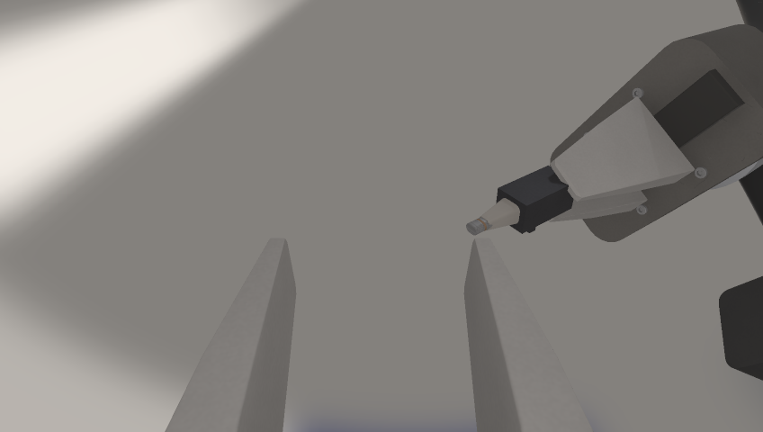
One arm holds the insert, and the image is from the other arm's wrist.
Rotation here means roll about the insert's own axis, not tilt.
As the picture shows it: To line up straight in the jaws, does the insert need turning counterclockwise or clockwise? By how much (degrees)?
Clockwise, 32°
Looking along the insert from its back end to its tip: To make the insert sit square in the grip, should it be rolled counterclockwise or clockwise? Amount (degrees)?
Counterclockwise, 32°
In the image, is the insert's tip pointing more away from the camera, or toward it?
Toward
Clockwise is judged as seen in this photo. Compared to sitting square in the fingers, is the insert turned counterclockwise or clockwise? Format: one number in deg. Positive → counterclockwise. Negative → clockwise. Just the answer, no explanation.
32
